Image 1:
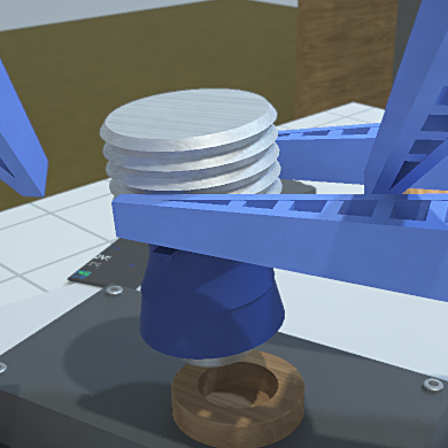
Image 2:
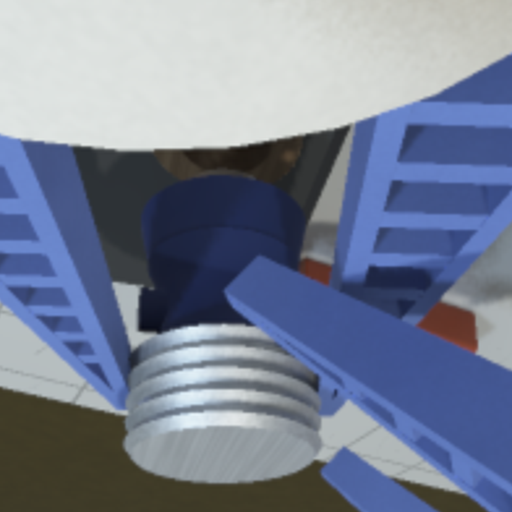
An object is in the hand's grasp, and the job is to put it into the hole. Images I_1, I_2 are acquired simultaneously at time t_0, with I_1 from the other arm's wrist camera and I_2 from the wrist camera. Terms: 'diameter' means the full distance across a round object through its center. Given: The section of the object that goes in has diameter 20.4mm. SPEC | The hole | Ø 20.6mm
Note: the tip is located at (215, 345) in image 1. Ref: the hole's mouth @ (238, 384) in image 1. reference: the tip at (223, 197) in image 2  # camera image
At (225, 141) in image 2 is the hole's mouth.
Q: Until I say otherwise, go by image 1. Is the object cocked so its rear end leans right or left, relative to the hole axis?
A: left

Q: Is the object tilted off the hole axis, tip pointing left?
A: no

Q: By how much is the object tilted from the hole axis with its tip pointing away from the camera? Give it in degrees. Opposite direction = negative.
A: 1

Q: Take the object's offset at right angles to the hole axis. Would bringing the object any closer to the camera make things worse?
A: No

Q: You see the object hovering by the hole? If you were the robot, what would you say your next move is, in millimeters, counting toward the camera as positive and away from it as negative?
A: +2.0 mm
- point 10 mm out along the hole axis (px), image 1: (238, 350)
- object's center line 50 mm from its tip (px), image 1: (193, 157)
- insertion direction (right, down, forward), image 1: [-0.01, 0.91, 0.41]
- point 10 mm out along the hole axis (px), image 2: (223, 177)
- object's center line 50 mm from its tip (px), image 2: (223, 406)
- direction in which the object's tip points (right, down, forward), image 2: [-0.02, -0.94, 0.33]
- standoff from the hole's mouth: 10.3 mm
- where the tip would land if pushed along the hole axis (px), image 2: (225, 161)
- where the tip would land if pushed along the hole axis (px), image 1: (216, 379)
